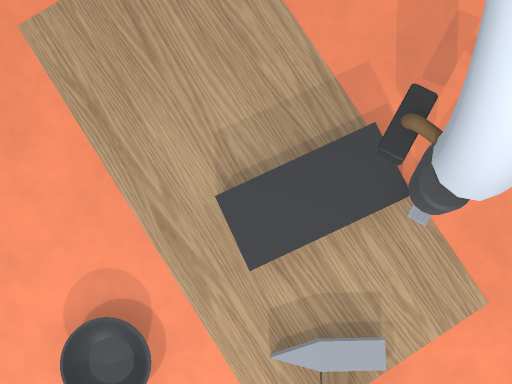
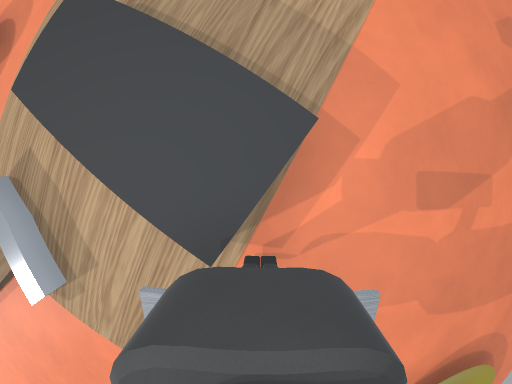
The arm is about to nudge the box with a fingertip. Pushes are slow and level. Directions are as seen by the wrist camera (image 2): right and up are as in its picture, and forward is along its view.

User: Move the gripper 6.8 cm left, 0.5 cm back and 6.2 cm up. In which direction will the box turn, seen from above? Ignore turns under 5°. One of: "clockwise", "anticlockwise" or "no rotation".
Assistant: clockwise
